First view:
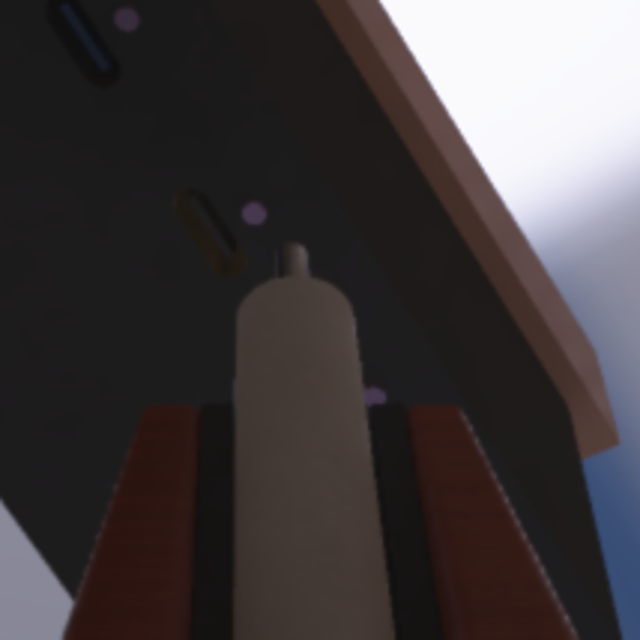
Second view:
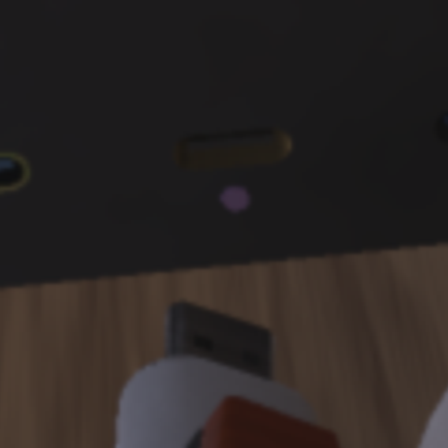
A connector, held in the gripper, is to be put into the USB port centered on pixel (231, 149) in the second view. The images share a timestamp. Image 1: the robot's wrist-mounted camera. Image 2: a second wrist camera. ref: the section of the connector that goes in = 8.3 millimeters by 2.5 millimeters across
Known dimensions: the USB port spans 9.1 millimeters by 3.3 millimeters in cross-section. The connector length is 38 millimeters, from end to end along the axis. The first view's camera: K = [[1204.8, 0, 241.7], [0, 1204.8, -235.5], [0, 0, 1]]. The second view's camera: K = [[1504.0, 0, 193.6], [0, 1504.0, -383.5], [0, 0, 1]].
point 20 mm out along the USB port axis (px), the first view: (175, 408)
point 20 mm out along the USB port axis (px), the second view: (257, 359)
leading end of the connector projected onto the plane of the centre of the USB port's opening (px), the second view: (211, 230)
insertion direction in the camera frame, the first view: [0.09, -0.23, 0.97]
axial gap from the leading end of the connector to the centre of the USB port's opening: 9 mm
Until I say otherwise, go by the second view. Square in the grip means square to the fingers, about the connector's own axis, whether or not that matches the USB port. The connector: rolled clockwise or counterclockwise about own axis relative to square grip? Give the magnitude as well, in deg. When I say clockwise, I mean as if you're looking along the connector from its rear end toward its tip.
counterclockwise, 4 degrees
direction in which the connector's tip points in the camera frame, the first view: [0.00, -0.26, 0.97]
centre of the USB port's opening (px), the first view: (209, 233)
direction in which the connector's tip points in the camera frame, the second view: [0.01, -0.40, 0.92]
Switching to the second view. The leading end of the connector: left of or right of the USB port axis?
left
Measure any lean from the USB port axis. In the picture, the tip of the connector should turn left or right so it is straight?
left
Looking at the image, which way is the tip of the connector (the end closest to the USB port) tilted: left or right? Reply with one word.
right
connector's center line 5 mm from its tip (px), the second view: (219, 383)
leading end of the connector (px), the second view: (219, 323)
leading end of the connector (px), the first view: (292, 287)
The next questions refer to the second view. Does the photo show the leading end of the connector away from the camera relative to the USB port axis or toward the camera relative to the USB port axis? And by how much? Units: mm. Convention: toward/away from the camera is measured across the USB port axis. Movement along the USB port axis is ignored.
away, 7 mm
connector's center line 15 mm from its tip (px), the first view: (302, 444)
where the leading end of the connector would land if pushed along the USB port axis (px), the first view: (298, 216)
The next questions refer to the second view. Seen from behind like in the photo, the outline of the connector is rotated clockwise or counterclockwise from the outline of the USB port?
clockwise
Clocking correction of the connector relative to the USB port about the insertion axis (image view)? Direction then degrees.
CCW 28 deg
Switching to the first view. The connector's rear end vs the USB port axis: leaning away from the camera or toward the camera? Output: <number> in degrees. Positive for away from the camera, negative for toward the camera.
1
